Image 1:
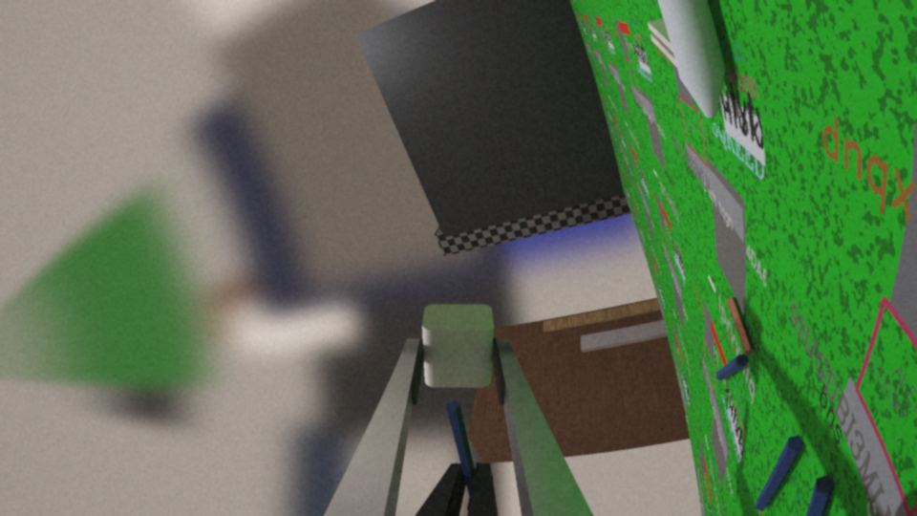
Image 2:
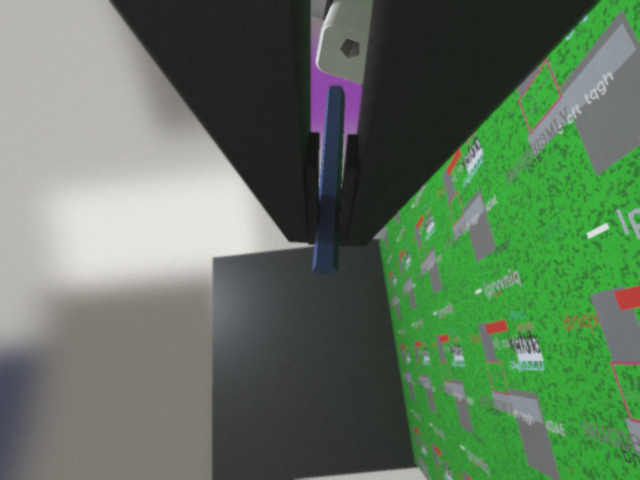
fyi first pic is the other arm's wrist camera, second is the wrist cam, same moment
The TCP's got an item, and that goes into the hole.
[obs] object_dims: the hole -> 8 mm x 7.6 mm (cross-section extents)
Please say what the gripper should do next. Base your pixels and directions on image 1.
Tilt the item's back end 9.9° left and 4.0° away from the camera, pivoting on its tip. Twist it 14.8° clockwise, as seen from its back end. Shift the item 4.3 mm toward the camera. Then slide it straight in.
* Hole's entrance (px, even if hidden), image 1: [452, 379]
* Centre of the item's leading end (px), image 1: [452, 404]
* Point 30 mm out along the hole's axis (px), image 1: [453, 425]
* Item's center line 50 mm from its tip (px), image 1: [468, 472]
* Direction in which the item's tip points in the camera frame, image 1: [-0.17, -0.93, -0.32]
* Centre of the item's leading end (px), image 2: [335, 92]
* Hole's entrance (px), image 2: [350, 48]
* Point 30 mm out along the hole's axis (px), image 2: [332, 102]
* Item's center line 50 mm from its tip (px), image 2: [329, 203]
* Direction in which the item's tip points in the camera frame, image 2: [0.06, -0.86, 0.50]
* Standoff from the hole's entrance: 19.9 mm
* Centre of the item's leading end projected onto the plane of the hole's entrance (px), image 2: [347, 58]
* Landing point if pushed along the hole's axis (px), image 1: [452, 373]
